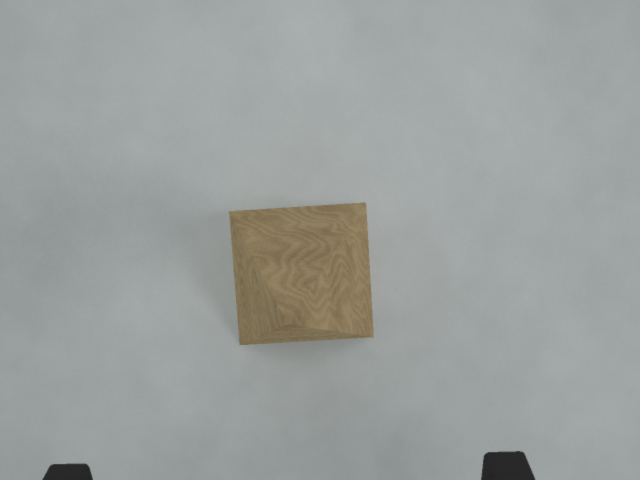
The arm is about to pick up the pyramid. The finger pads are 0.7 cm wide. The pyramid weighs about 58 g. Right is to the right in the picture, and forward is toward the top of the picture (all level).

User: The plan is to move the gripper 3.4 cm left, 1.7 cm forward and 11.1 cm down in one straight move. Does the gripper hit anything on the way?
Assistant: Yes.

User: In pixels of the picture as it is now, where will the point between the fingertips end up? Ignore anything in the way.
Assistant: [217, 289]

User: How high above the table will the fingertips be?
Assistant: 2.1 cm
